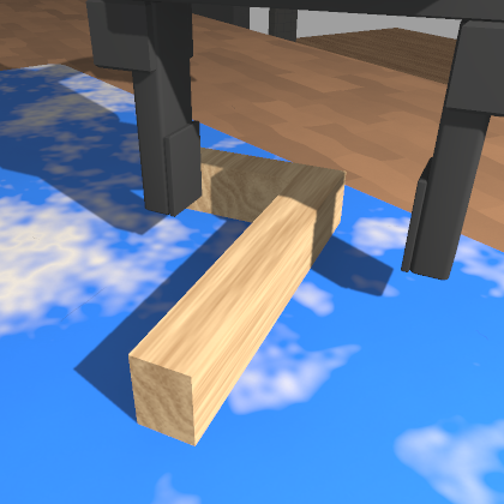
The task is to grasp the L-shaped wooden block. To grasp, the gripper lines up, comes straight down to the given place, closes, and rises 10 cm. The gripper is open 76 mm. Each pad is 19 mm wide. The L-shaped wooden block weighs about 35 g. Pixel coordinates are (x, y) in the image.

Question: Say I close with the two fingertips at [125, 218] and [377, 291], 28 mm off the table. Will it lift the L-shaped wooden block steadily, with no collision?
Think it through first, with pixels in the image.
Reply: Way in: clear.
Between the pads: nothing. They close 6 mm short of it.
Answer: No
